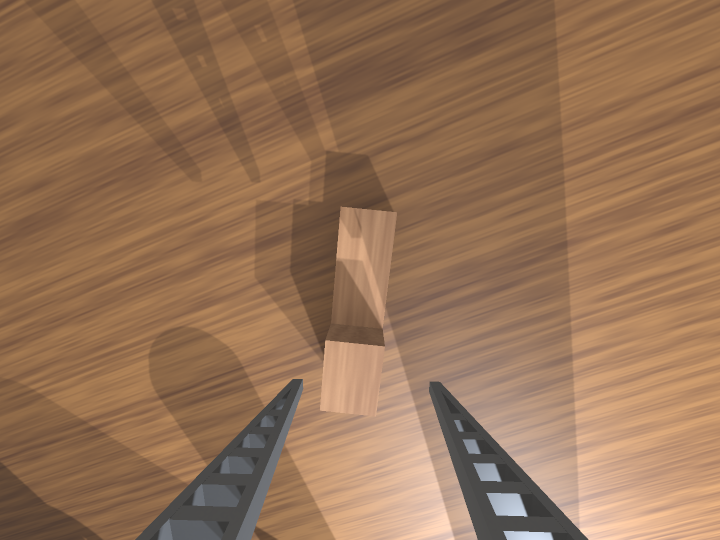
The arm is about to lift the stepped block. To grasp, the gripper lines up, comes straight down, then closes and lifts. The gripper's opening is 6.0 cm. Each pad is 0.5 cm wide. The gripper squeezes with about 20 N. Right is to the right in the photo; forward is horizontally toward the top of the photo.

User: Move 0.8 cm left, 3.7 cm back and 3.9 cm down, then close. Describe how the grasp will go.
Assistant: The fingers miss it, and close on air.
